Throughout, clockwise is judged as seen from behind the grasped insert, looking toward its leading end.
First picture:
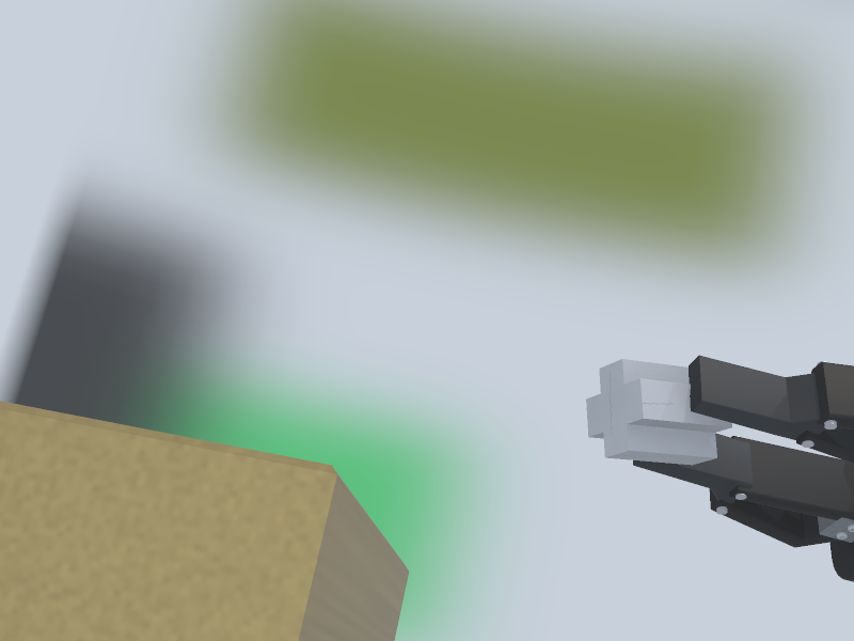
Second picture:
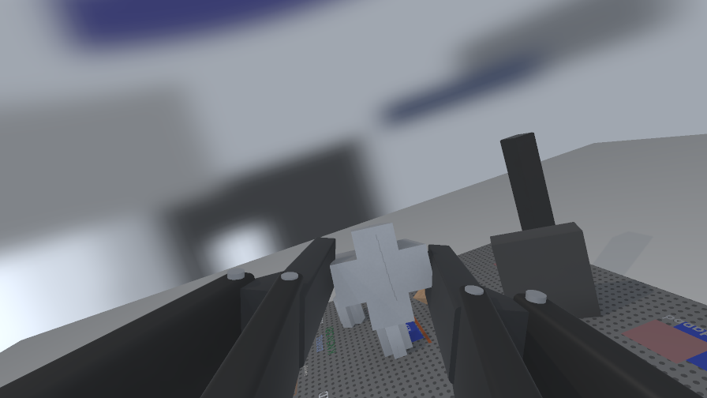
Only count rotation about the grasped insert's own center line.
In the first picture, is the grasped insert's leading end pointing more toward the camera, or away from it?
Toward
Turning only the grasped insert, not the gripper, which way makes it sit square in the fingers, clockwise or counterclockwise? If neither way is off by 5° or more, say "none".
Clockwise
